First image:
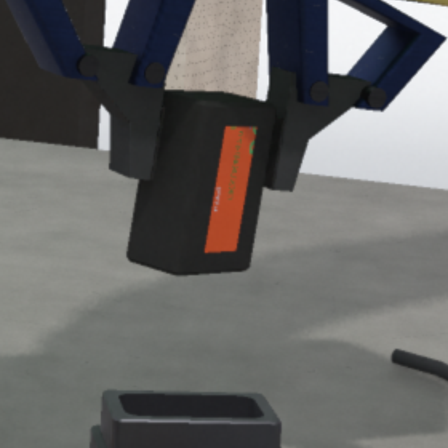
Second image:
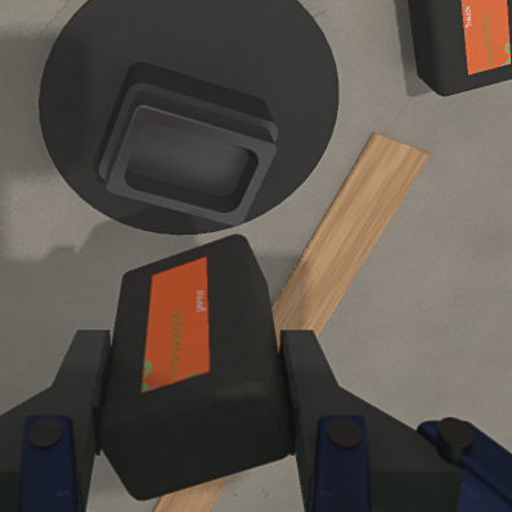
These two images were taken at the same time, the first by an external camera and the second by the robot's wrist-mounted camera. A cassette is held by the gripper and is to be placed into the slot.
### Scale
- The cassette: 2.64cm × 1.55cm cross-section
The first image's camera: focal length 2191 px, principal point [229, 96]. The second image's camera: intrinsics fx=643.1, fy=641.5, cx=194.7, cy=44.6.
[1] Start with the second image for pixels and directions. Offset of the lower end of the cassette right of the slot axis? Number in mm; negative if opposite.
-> -2.9
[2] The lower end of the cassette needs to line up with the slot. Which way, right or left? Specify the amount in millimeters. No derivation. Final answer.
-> Right, 2.9 mm
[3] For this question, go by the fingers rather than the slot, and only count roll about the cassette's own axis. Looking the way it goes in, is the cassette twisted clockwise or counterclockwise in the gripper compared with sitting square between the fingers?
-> It's twisted counterclockwise in the gripper.
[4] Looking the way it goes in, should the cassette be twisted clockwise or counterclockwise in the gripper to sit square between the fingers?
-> It should be twisted clockwise in the gripper.
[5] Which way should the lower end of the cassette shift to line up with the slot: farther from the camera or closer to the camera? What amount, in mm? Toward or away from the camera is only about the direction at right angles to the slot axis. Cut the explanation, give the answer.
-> Closer, 7.9 mm
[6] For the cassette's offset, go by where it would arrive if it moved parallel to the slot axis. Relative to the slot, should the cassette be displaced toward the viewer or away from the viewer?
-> Toward the viewer
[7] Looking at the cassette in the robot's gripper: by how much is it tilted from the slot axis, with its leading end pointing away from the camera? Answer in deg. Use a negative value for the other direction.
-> 3
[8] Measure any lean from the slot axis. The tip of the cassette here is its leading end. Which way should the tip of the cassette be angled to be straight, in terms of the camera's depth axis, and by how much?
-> Toward the camera, 3°
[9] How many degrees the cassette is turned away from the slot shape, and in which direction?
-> 43° counterclockwise
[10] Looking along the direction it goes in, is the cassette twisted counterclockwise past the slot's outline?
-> Yes.
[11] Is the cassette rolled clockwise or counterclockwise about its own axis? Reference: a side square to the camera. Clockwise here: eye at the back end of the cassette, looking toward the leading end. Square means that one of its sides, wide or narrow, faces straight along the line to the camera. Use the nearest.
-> Counterclockwise
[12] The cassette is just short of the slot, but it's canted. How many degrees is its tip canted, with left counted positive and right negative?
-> -5°
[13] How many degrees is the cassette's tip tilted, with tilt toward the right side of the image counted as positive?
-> 5°
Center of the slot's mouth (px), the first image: [190, 405]
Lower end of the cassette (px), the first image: [187, 266]
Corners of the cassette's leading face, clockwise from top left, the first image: [126, 260], [198, 256], [247, 271], [177, 276]
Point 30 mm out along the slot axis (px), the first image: [199, 265]
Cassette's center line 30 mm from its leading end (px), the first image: [211, 127]
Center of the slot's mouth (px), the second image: [191, 169]
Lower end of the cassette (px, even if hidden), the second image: [195, 280]
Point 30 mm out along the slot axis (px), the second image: [206, 252]
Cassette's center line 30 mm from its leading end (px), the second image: [195, 408]
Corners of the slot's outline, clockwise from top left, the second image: [145, 118], [263, 153], [234, 216], [119, 185]
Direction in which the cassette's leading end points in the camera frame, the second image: [0.00, -0.32, 0.95]
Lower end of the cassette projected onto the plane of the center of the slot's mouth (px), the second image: [184, 199]
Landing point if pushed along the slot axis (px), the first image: [179, 395]
